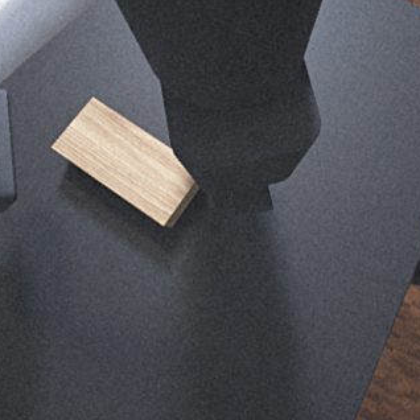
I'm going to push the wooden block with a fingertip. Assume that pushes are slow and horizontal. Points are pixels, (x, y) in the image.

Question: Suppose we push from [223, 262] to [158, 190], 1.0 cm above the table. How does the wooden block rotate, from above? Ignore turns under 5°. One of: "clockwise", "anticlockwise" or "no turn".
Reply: no turn
